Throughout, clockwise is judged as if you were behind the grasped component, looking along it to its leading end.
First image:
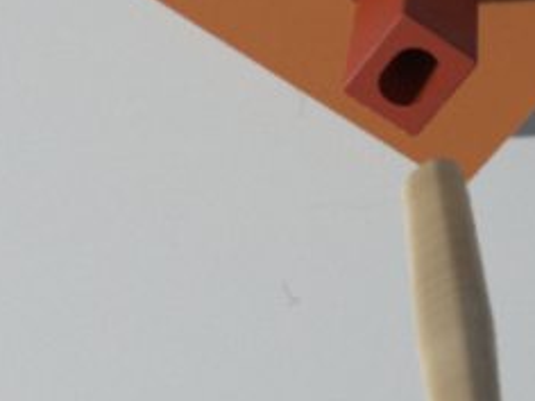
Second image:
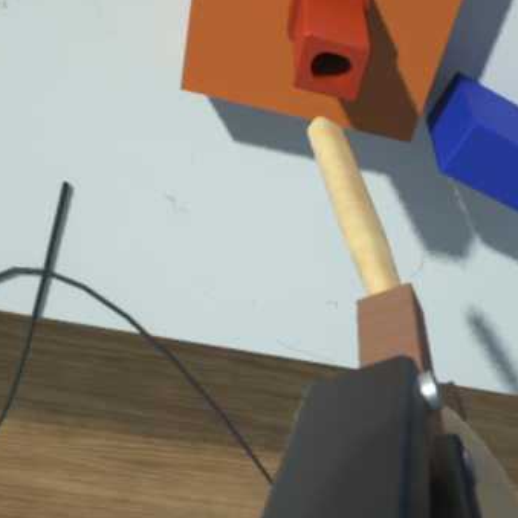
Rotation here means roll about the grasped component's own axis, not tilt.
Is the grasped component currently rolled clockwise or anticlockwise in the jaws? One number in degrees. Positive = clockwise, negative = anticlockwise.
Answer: -32

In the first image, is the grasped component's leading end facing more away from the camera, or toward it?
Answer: Away

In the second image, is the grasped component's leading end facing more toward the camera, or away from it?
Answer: Away
